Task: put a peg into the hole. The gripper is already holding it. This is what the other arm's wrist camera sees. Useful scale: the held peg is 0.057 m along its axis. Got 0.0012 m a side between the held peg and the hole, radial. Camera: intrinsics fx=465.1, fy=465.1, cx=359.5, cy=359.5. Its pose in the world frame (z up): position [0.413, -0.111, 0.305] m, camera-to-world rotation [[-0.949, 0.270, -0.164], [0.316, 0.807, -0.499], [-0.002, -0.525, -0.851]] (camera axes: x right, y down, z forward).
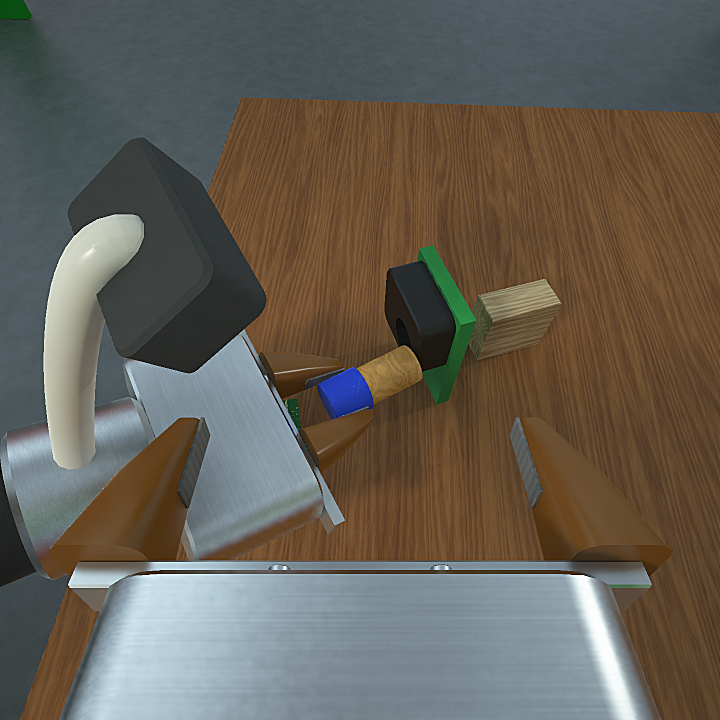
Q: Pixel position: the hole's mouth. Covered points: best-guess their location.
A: (403,337)

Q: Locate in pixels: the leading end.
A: (411,363)

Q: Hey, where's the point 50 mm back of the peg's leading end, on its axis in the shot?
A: (338,399)

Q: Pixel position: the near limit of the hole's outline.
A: (408,335)

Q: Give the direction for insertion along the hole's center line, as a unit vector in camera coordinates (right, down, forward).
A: [0.95, -0.27, 0.16]

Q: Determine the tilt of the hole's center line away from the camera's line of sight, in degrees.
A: 74.7°

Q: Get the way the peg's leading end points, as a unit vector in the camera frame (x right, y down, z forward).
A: [0.87, -0.42, 0.25]

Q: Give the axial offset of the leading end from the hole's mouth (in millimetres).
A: 2.4 mm

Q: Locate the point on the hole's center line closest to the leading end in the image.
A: (399,338)

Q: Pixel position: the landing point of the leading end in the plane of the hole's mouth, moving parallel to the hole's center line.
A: (415,361)

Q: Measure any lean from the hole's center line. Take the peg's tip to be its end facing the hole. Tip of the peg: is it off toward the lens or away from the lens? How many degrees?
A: Away from the lens, 5.4°

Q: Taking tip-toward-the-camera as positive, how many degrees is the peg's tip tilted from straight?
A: -5.4 degrees

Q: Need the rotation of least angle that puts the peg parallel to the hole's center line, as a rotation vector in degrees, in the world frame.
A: [0, 0, -11]

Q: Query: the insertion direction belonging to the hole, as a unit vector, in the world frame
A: [-1.00, 0.00, 0.00]

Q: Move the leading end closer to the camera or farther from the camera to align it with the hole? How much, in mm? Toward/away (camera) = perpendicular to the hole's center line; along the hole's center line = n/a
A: Hard to tell from this view: probably between 7.0 mm farther and 18.0 mm farther. A closer look or another angle would help.

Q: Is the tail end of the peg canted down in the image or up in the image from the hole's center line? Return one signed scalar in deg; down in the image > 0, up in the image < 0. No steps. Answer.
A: +9.7

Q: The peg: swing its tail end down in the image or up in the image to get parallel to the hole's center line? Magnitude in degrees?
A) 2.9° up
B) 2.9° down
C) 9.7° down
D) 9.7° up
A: D
